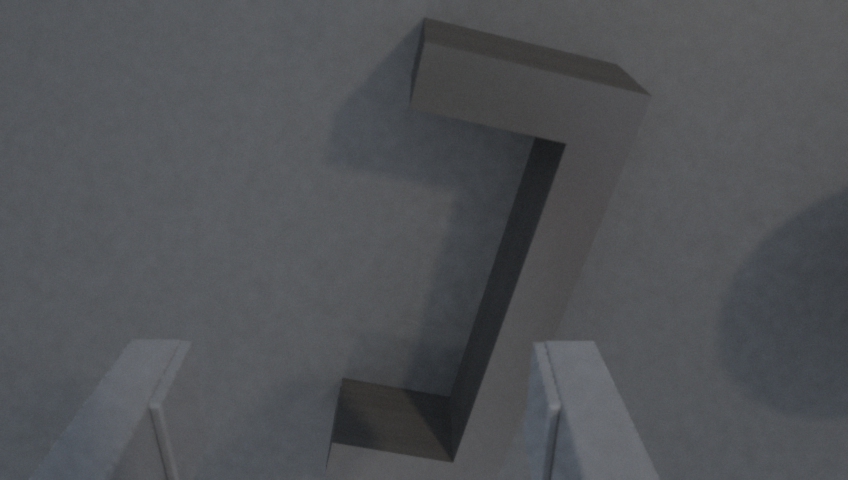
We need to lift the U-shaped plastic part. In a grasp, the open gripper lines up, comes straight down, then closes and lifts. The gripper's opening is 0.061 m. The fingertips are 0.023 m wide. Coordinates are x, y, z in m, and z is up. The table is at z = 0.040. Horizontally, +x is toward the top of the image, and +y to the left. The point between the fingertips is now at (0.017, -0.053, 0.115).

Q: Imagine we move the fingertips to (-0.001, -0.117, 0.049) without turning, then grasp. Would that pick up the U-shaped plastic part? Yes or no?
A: No

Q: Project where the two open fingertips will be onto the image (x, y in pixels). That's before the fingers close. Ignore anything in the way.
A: (503, 284) and (714, 285)

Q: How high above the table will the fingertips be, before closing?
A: 0.009 m

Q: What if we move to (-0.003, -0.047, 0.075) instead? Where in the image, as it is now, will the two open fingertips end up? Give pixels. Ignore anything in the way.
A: (239, 345) and (476, 346)

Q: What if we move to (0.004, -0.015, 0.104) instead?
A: (51, 401) and (338, 402)
